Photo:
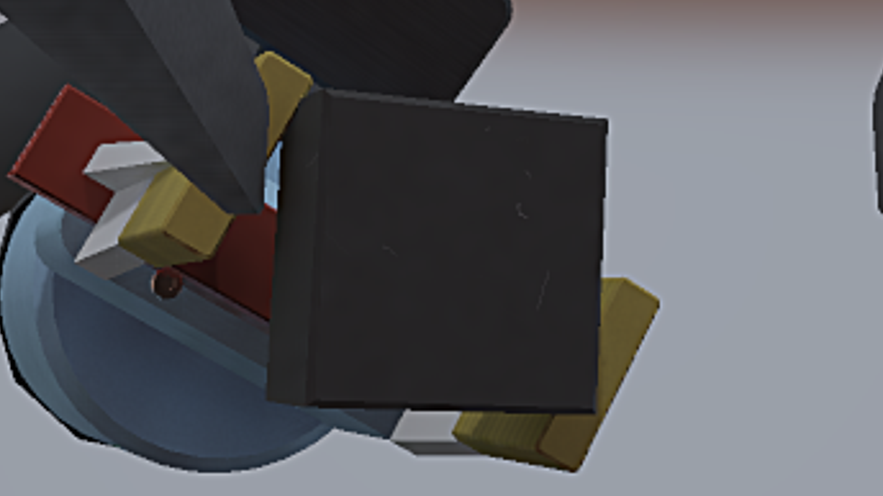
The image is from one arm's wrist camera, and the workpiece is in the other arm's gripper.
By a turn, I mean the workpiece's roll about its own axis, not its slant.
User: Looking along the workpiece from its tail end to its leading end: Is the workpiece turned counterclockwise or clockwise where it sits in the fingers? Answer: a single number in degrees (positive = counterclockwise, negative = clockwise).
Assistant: -27

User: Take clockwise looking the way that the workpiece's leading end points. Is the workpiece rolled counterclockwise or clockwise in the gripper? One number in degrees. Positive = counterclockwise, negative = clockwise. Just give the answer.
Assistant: -27

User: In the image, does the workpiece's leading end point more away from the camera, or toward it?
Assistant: toward

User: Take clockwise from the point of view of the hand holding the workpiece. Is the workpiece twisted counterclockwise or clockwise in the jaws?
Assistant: clockwise
